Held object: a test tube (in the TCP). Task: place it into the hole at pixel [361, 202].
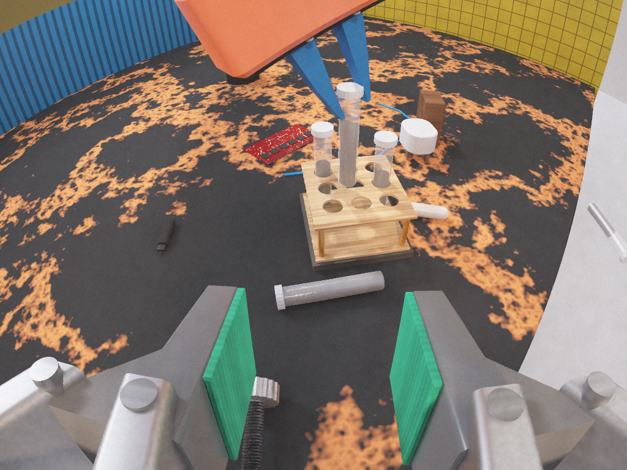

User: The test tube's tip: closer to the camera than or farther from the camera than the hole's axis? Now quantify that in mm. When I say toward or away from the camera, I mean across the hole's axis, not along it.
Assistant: Farther, 13.5 mm
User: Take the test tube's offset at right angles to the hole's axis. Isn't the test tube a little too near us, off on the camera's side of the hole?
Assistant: No
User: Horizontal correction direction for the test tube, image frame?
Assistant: right
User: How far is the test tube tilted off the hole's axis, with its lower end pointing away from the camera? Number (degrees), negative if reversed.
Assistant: 0
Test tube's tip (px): (347, 182)
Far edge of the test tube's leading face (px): (347, 177)
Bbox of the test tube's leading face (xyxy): [338, 177, 355, 187]
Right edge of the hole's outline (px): (371, 203)
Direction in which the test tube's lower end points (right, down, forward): [0.03, 0.69, 0.72]
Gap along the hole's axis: 9.1 mm
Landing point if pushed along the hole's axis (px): (346, 191)
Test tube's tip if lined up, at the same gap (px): (362, 193)
